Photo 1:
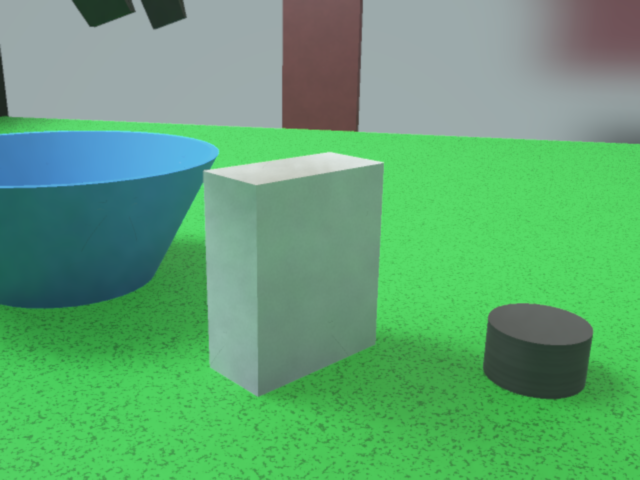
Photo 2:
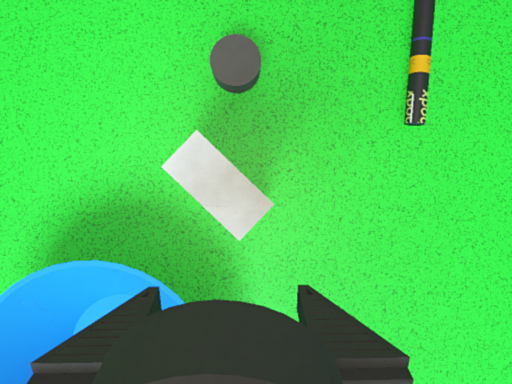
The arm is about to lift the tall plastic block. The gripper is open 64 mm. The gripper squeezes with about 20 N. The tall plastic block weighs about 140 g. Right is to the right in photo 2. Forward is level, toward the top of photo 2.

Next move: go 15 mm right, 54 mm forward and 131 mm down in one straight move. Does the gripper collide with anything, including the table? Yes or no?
Yes
